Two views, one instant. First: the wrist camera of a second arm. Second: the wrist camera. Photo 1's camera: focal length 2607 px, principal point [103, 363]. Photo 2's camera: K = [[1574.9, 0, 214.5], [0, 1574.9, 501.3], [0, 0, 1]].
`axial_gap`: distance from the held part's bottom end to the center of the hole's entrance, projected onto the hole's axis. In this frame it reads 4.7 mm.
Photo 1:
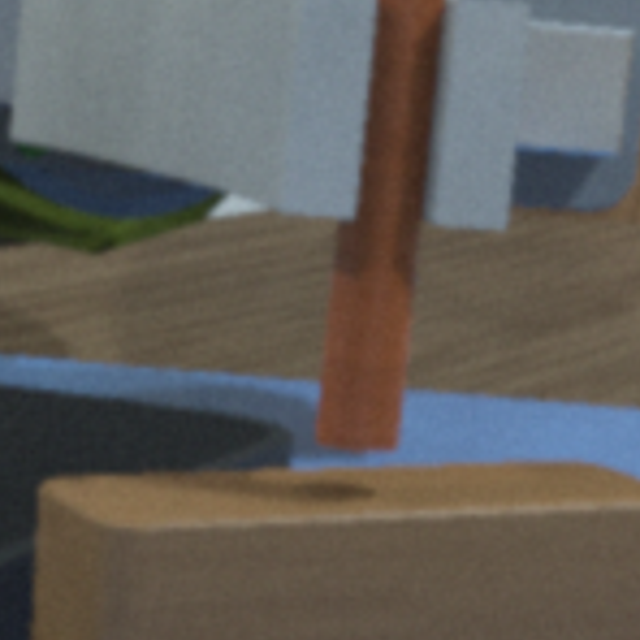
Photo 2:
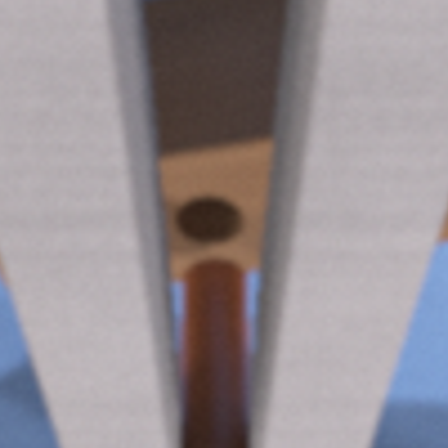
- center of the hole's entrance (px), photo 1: [334, 490]
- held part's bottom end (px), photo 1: [356, 444]
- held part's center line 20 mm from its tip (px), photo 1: [381, 200]
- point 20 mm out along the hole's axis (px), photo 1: [350, 252]
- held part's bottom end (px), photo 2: [215, 281]
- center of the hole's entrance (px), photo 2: [209, 220]
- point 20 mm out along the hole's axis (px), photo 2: [200, 378]
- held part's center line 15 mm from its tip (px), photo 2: [215, 399]
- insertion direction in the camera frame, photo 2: [0.04, -0.83, 0.55]
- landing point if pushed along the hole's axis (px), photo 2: [216, 246]
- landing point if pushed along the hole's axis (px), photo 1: [352, 500]
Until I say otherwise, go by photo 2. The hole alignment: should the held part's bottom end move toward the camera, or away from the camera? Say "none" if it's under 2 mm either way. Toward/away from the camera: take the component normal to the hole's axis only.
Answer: toward
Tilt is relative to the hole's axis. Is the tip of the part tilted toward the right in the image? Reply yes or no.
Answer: no
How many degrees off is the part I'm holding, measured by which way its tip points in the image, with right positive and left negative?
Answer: -2.3°
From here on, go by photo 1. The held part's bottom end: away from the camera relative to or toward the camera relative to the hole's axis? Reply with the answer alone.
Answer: toward
